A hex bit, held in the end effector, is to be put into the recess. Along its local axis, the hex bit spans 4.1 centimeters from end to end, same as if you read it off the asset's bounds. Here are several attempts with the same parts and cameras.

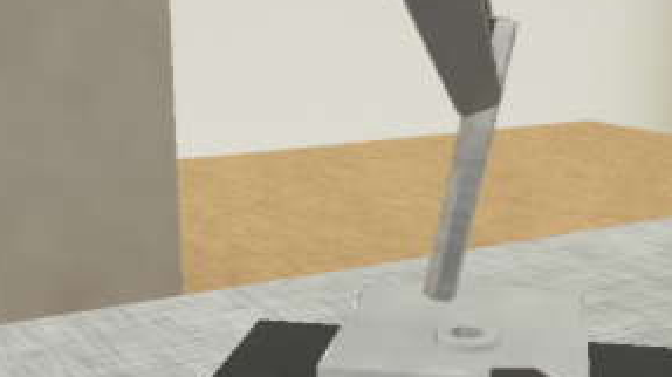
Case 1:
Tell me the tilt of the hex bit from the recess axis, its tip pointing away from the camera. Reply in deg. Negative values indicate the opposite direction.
2.9
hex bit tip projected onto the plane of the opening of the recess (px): [437, 327]

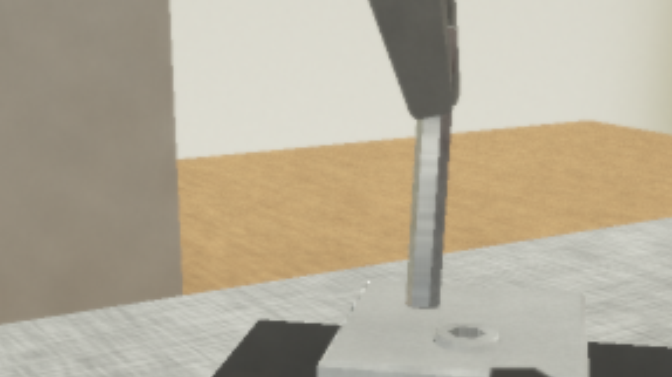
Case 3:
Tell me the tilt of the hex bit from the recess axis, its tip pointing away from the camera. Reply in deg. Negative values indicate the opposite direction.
-11.8
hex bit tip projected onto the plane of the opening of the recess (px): [421, 329]

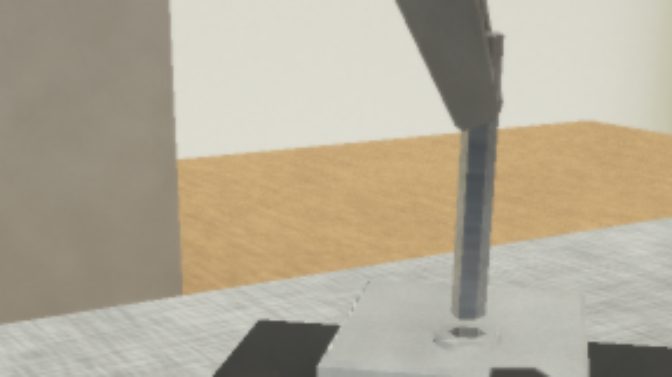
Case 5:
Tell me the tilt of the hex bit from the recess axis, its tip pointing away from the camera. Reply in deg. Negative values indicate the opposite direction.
0.0
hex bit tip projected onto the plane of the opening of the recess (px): [467, 332]

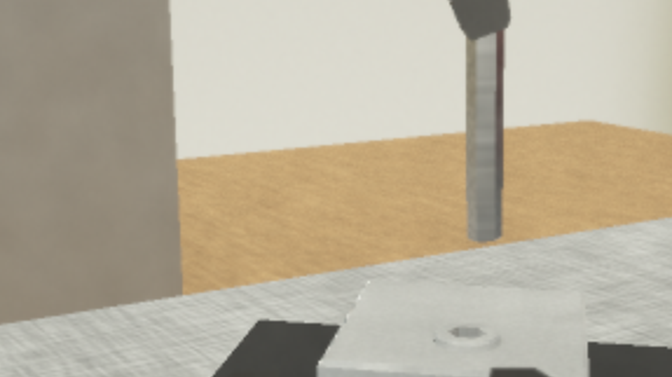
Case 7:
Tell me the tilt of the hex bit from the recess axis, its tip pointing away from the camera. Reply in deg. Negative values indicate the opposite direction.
0.0
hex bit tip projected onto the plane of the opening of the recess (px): [478, 333]

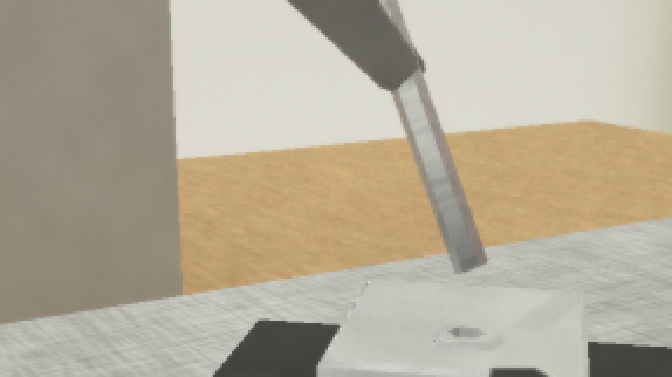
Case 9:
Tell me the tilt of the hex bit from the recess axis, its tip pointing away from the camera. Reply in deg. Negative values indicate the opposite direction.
-11.8
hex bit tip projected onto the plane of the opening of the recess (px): [468, 332]

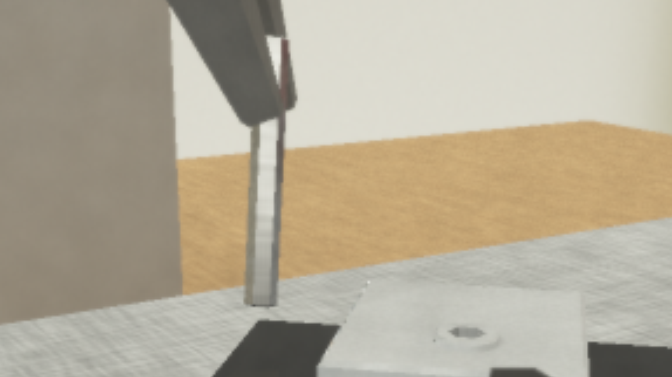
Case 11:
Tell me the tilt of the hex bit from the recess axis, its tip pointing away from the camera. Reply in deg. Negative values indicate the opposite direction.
-13.0
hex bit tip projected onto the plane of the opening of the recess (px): [260, 316]

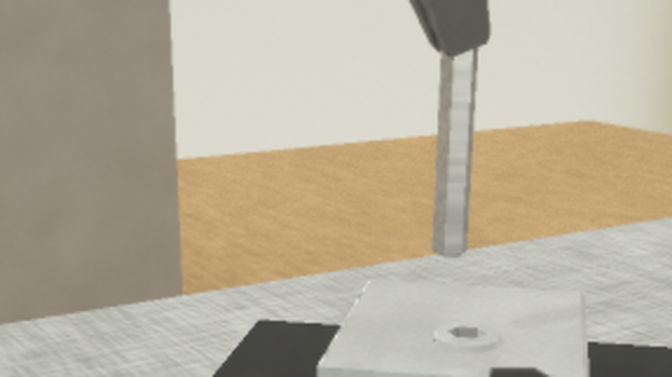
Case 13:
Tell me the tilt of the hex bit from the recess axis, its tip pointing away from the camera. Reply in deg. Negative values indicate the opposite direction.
0.1
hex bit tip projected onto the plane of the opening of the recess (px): [445, 333]

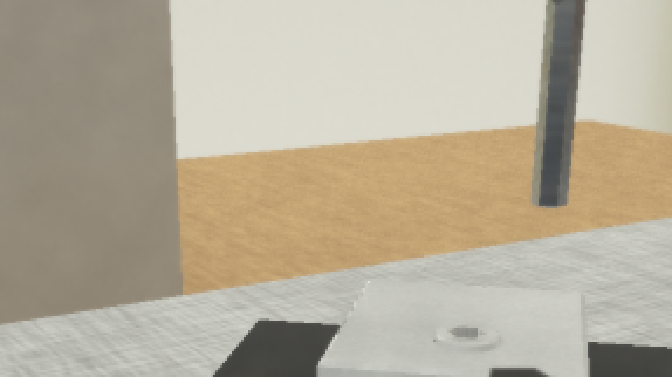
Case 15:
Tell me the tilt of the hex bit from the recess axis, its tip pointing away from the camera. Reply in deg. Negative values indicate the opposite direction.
0.0
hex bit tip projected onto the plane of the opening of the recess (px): [537, 336]
